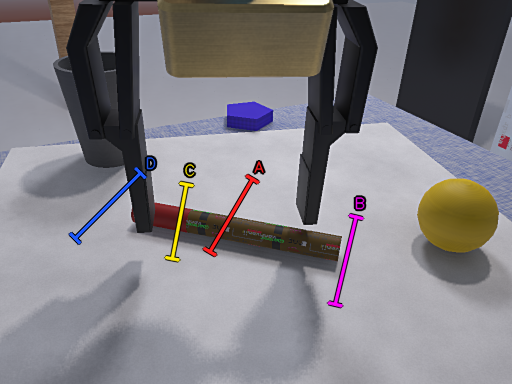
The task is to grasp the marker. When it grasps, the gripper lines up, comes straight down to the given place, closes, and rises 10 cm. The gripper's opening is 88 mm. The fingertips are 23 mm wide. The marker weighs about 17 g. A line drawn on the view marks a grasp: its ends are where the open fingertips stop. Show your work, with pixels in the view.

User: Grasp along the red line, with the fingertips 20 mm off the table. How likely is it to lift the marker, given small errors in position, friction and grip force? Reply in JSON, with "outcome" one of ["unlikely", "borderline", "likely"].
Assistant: Open fingertips: [209, 251] and [252, 179]
Way in: clear.
Between the pads: nothing. They close 4 mm short of it.
Answer: {"outcome": "unlikely"}
